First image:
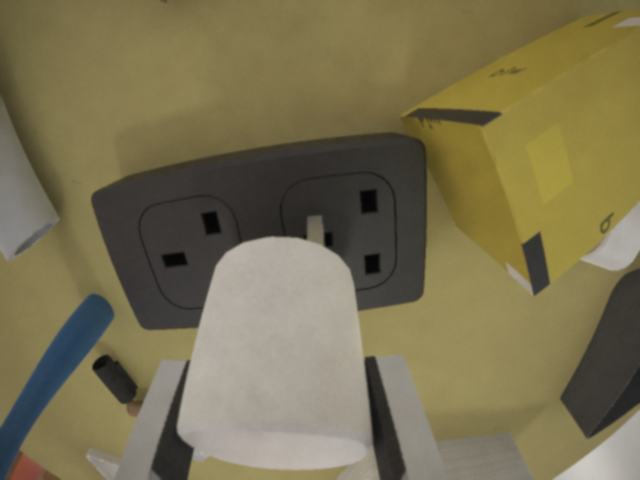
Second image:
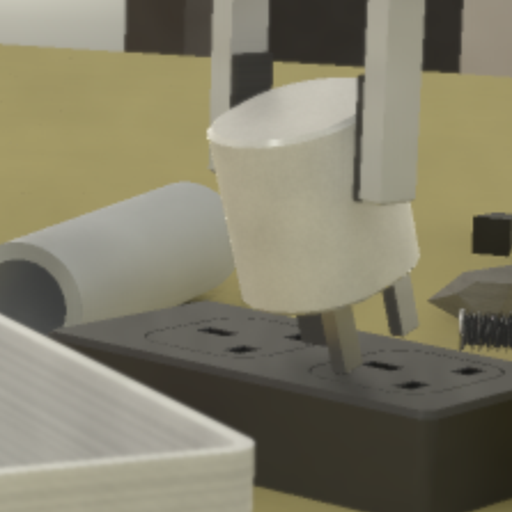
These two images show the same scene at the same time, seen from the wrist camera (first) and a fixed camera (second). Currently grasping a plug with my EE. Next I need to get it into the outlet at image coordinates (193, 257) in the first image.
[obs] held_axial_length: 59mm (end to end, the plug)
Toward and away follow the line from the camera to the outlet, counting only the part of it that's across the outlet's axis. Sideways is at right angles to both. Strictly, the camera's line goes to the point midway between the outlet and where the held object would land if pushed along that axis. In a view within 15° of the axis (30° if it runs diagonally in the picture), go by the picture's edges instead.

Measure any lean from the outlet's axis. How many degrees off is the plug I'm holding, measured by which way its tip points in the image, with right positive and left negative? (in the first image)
-5°

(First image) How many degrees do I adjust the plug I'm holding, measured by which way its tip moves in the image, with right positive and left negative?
5°

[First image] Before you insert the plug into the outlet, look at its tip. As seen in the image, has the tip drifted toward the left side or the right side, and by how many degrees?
The left side, 5 degrees

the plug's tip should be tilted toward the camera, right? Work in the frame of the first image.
no

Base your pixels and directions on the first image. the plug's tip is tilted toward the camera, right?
yes

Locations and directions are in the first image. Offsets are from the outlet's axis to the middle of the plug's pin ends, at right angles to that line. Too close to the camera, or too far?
Too close.

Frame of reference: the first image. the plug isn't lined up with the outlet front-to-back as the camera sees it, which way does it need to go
back, away from the camera

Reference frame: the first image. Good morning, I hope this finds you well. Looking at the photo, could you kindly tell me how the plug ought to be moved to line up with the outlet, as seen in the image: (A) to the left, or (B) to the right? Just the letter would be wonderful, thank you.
A

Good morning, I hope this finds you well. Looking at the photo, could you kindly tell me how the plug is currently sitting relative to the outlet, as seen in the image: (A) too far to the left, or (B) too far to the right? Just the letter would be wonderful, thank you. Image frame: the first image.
B
